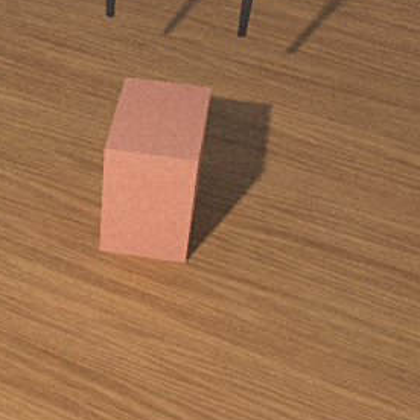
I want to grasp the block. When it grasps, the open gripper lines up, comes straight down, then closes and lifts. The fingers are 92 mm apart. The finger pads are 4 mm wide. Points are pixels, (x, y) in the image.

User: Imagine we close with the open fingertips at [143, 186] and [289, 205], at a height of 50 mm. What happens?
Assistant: A finger hits the block on the way in.
